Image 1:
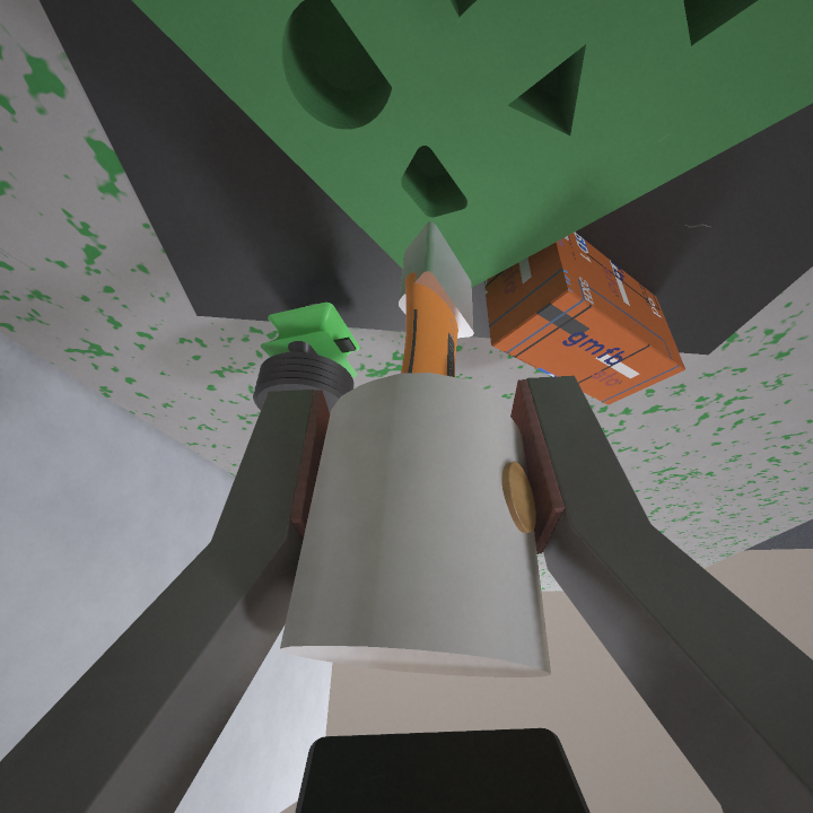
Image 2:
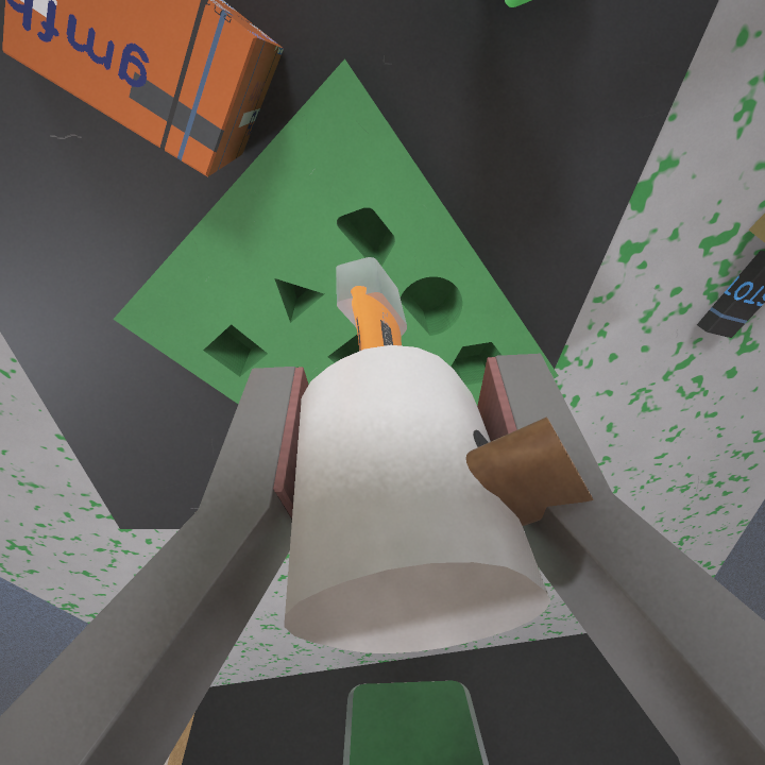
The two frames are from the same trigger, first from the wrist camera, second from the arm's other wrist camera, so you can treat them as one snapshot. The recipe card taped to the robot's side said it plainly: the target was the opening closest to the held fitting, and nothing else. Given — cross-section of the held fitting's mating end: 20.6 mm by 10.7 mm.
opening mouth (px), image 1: (431, 188)
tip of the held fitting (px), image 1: (435, 248)
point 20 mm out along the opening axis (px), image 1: (432, 231)
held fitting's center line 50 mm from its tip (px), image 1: (429, 403)
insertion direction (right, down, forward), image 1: [0.02, -0.86, 0.51]
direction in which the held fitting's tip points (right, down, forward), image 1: [0.07, -0.81, 0.59]
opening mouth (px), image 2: (369, 235)
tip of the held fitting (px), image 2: (369, 273)
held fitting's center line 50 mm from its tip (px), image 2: (387, 390)
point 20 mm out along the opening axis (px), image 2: (371, 255)
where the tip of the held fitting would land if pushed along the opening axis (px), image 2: (367, 240)
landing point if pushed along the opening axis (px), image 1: (434, 182)
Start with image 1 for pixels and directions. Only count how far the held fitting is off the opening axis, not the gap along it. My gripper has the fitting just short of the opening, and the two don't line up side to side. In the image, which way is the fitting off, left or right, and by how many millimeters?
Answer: Right, 0.8 mm
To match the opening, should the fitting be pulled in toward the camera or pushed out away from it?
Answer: Pushed out
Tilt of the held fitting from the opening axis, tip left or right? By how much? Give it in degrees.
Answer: right, 2°
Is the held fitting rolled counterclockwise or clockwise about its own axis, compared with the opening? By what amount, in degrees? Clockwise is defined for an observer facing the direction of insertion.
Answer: clockwise, 5°
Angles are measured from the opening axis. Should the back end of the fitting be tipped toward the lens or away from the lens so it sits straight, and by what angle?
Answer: Away from the lens, 5°
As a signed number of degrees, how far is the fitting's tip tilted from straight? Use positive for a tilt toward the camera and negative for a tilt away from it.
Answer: -5°
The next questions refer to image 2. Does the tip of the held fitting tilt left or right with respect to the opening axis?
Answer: left
